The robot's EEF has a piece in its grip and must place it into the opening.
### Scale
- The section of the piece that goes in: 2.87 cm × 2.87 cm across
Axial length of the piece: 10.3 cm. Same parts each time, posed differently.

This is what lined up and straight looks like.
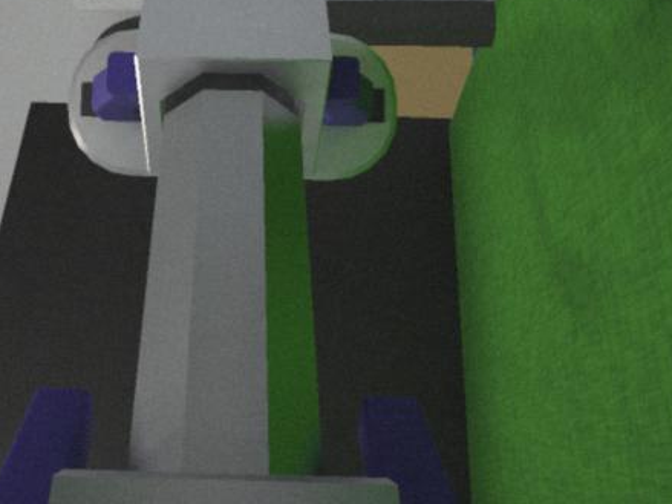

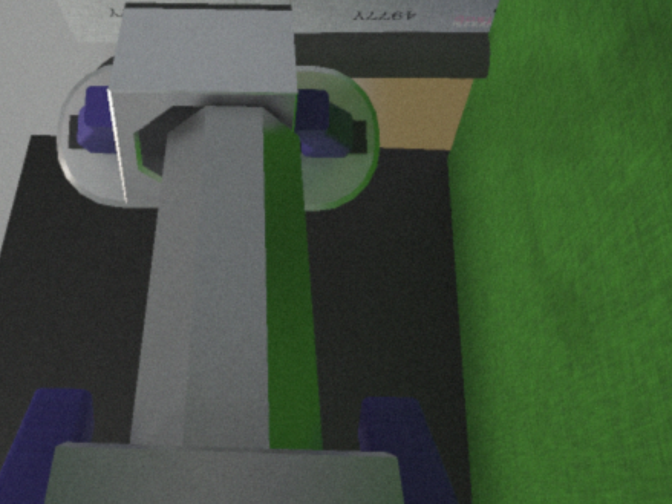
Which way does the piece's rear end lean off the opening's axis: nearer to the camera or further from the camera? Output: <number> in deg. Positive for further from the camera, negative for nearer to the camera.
-4
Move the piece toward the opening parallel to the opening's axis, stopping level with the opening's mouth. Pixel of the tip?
(233, 146)
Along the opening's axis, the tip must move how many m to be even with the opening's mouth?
0.0021 m

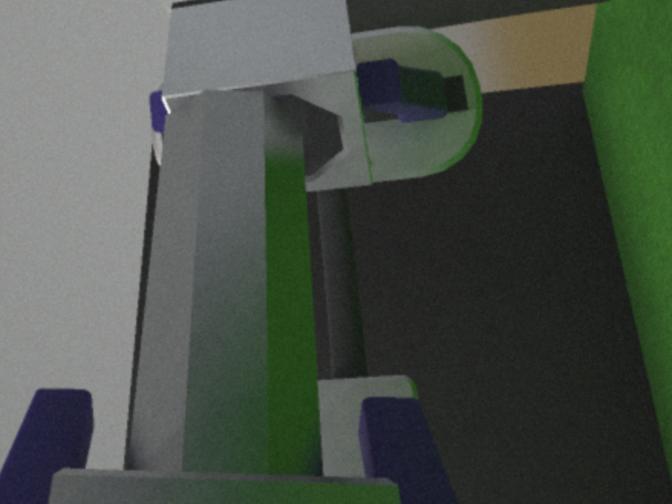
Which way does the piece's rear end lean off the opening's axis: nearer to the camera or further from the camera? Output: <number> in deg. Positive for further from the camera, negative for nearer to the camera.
0
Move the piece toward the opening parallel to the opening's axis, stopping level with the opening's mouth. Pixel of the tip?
(233, 134)
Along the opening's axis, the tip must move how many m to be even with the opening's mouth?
0.0002 m

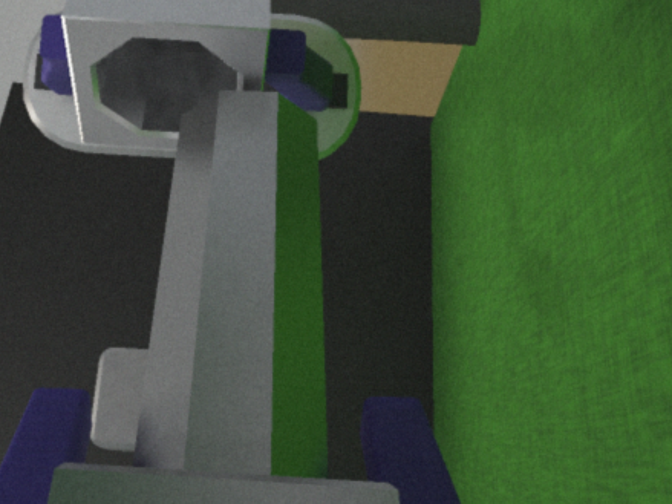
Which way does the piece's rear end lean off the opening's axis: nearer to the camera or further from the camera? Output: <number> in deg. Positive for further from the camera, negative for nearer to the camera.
-1
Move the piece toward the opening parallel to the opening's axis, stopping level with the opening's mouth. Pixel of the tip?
(249, 127)
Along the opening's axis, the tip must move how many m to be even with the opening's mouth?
0.0023 m

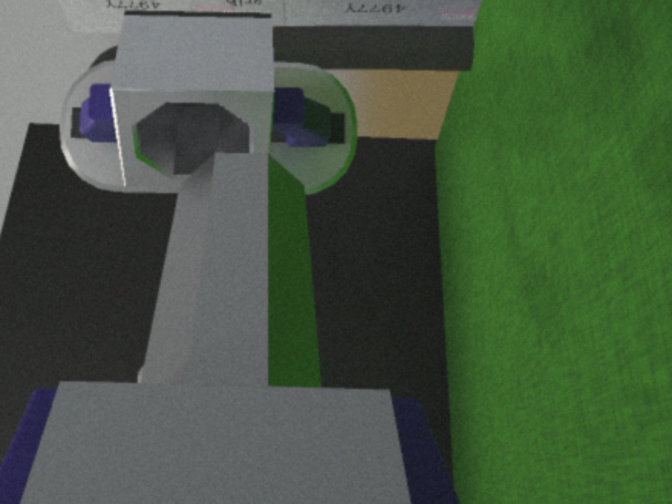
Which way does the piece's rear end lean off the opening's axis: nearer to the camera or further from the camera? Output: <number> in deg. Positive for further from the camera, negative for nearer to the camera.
-21
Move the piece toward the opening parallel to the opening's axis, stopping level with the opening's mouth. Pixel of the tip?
(242, 133)
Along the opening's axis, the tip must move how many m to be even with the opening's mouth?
0.0221 m

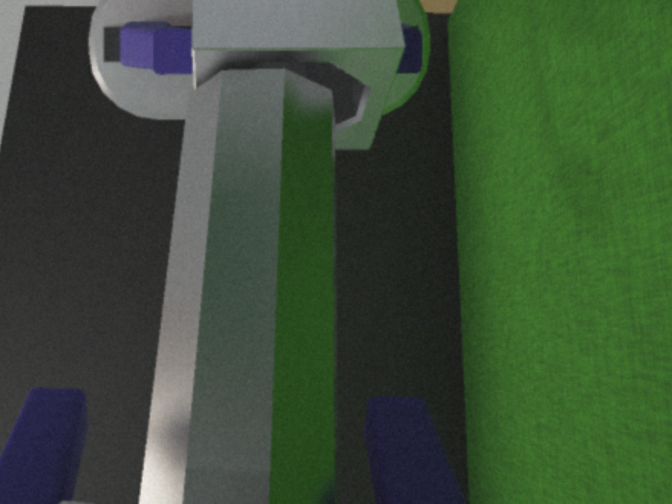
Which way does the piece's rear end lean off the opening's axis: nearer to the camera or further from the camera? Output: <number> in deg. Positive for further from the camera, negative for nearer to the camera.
2
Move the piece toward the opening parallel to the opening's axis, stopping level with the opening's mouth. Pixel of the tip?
(262, 100)
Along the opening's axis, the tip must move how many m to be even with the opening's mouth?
0.0015 m
